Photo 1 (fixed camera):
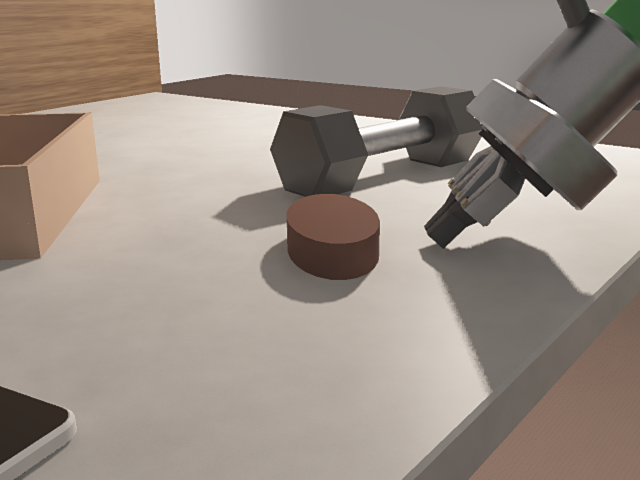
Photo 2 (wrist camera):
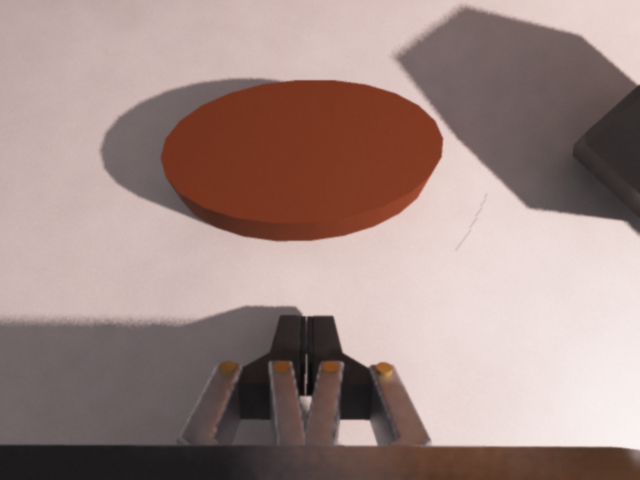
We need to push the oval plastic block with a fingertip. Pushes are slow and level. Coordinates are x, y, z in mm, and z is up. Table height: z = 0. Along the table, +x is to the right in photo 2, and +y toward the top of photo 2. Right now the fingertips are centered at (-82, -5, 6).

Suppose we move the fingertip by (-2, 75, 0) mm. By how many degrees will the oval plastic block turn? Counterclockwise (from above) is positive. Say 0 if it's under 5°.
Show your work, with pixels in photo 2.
The push goes from (306, 331) to (303, 135).
In photo 2, it goes mostly up.
The center of mass is at (304, 161). Projected to the push's height, it's at (304, 166).
The push's line passes through the center of mass.
Pushing up, through the center of mass, slides it with almost no turn.
Answer: 0
